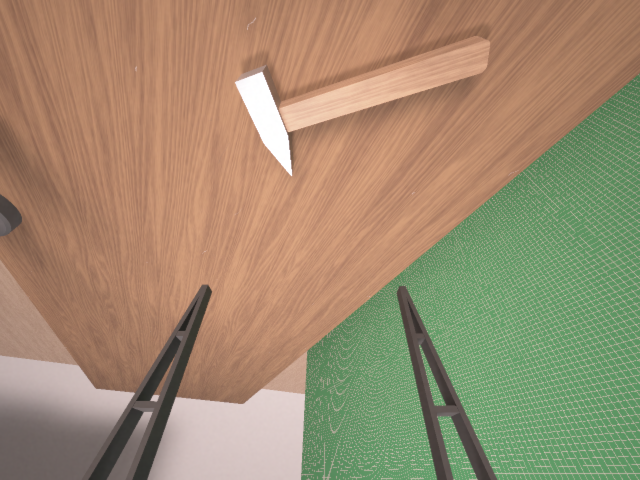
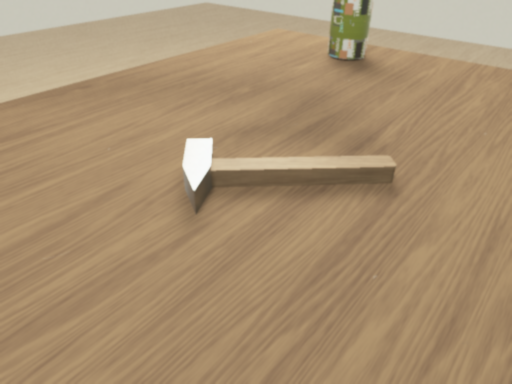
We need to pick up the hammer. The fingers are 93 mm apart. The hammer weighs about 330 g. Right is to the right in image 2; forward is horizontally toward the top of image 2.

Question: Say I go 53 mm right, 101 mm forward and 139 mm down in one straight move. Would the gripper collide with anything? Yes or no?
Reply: No
